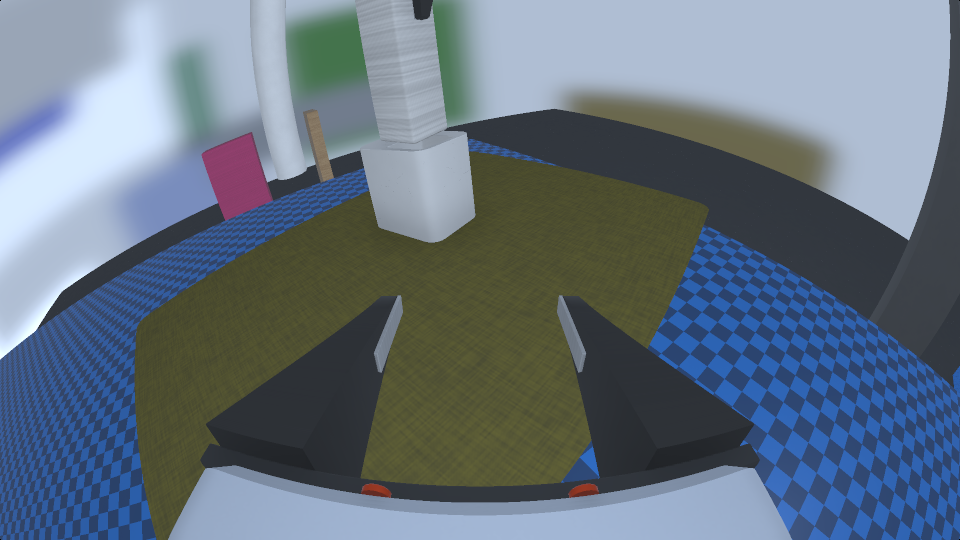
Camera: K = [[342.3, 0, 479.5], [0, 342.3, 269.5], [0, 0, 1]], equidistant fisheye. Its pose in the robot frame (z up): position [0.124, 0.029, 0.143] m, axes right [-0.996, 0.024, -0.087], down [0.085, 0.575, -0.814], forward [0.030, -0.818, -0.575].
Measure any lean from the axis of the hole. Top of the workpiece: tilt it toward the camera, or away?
Away
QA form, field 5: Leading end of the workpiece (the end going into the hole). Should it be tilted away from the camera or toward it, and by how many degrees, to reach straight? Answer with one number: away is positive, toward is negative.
-5°
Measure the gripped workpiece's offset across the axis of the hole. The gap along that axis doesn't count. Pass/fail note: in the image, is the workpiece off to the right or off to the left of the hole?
Off to the left
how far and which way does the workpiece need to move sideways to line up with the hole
4.1 mm right
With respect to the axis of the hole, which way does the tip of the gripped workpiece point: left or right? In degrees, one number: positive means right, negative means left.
1
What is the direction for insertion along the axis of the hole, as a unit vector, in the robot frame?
[0.00, 0.00, -1.00]
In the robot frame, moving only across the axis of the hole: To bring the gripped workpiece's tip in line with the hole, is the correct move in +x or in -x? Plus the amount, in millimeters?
-x, 3.2 mm
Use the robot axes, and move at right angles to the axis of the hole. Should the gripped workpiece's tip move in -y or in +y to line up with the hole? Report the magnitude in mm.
Can't tell exactly from this view: somewhere between 10.0 mm -y and 3.0 mm +y. I'd look again from closer, or from another side.
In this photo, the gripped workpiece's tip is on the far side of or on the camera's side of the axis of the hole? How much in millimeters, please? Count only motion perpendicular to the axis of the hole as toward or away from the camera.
Can't tell exactly from this view: somewhere between 13.0 mm to the camera's side and 4.0 mm to the far side. I'd look again from closer, or from another side.
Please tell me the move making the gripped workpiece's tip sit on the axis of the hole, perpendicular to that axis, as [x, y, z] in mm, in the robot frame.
[-3.2, -5.5, 0.0]
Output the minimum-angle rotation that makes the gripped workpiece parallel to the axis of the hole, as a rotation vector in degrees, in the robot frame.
[5, 0, 0]
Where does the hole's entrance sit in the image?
[420, 141]
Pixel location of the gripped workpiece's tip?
[414, 134]
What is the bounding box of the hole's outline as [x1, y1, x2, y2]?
[385, 134, 455, 149]
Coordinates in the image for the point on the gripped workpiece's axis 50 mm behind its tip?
[404, 75]
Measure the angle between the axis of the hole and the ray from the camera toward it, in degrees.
78°
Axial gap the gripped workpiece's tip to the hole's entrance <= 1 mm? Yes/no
No
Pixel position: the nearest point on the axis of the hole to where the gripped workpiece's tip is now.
[418, 132]
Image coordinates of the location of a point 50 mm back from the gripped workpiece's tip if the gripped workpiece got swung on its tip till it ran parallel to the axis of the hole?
[405, 74]
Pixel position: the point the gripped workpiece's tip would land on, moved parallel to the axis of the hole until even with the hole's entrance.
[415, 143]
